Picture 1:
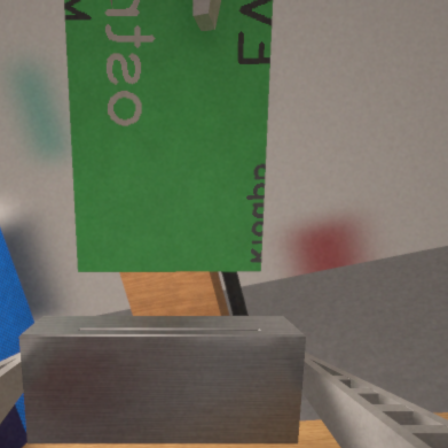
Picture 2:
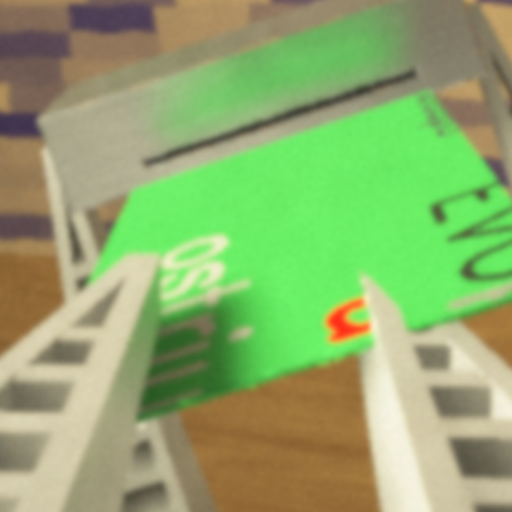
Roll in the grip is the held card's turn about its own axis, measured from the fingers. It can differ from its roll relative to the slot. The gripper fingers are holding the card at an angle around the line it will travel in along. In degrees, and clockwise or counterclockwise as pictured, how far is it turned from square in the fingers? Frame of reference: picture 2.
20 degrees, counterclockwise
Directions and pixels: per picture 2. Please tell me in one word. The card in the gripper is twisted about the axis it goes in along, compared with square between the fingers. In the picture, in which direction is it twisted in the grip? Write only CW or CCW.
CCW
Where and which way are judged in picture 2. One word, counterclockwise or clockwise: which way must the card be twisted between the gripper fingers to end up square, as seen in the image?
clockwise
